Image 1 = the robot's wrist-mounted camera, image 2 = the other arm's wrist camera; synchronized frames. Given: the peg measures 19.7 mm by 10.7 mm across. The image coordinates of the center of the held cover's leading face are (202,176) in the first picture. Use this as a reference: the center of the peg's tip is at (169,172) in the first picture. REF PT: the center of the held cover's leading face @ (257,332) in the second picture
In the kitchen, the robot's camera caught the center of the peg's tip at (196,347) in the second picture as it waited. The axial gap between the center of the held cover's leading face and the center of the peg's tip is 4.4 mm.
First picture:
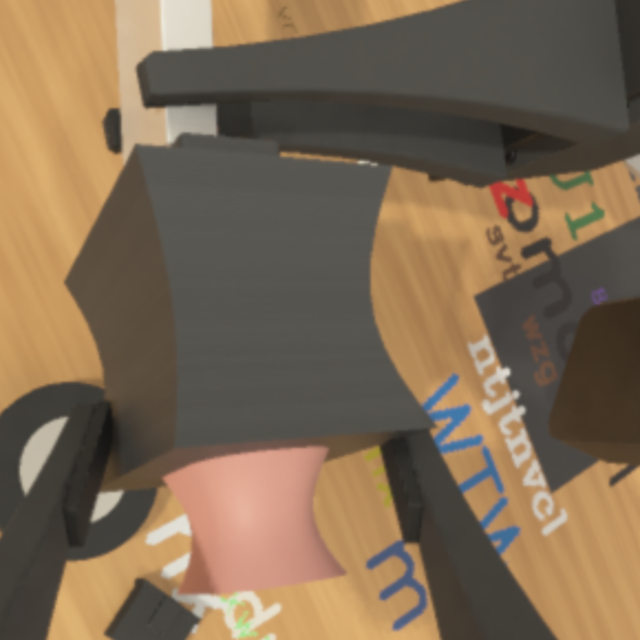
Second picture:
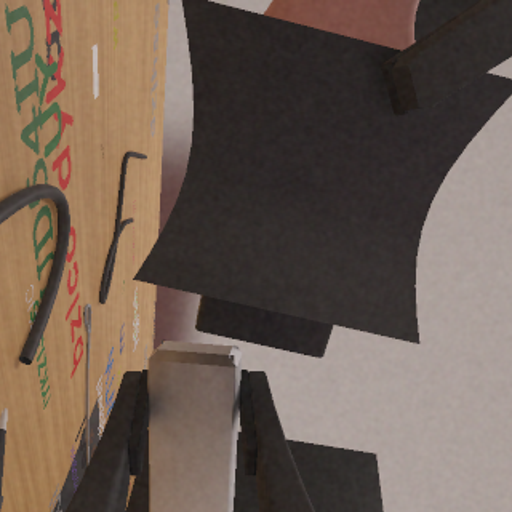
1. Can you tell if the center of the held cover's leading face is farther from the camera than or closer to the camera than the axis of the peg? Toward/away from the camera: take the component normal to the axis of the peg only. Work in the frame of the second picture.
Closer

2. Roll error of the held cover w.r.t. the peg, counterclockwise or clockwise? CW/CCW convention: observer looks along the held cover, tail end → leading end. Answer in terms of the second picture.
Counterclockwise

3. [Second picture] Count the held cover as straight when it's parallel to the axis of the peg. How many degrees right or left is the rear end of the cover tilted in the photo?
11° right.

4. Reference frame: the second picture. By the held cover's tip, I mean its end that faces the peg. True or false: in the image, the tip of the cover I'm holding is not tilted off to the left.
False

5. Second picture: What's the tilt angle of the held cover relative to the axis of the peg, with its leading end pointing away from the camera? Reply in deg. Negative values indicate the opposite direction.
+1

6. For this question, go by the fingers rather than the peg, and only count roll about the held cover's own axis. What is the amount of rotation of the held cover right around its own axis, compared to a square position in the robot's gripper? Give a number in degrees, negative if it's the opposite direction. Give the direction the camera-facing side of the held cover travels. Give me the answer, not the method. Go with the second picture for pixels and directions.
-25

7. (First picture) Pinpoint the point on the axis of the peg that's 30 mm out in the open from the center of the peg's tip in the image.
(177,329)

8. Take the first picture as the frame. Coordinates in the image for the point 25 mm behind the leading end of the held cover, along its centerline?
(221,310)

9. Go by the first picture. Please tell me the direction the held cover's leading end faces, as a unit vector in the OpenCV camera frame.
[-0.14, -0.98, 0.13]

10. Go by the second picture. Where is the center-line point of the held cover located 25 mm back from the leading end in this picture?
(288,214)

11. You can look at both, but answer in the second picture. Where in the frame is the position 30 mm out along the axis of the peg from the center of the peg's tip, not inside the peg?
(199,205)

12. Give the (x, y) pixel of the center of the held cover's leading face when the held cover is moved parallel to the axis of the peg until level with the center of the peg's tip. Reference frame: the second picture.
(256,351)

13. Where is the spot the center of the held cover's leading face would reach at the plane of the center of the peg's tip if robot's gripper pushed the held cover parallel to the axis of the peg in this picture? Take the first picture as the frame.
(201,151)
